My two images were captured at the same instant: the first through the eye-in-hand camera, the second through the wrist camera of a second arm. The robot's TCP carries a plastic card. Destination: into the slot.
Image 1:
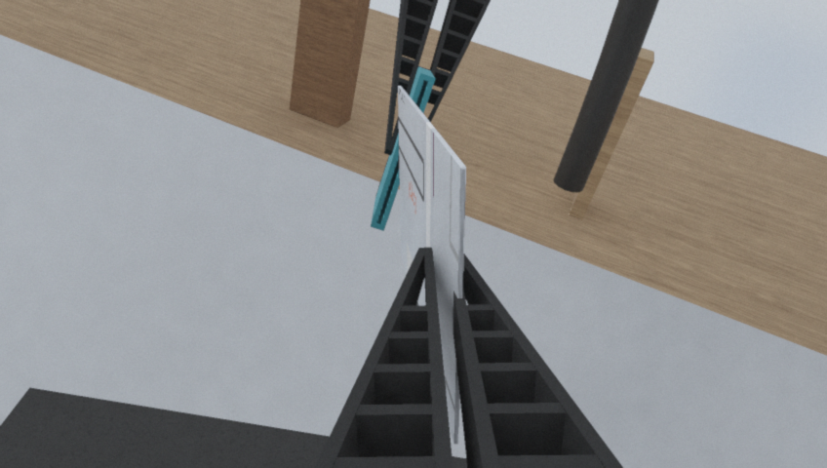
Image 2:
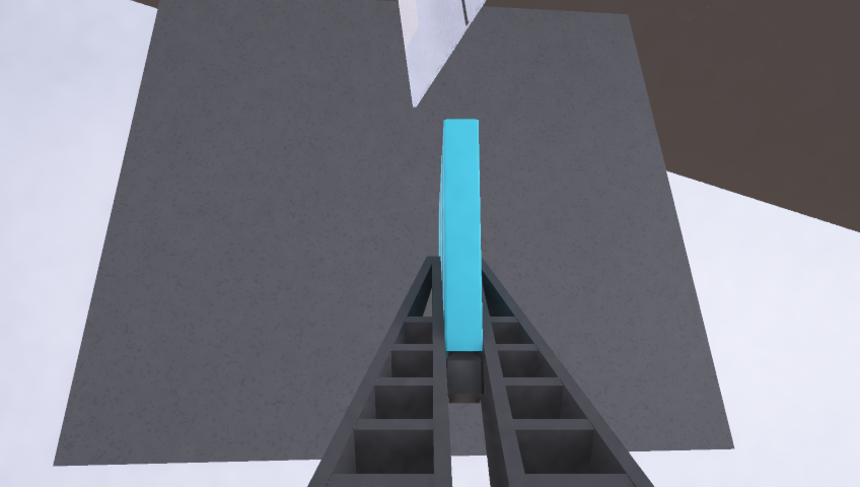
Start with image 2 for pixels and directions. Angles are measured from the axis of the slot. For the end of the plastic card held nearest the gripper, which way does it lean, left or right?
left
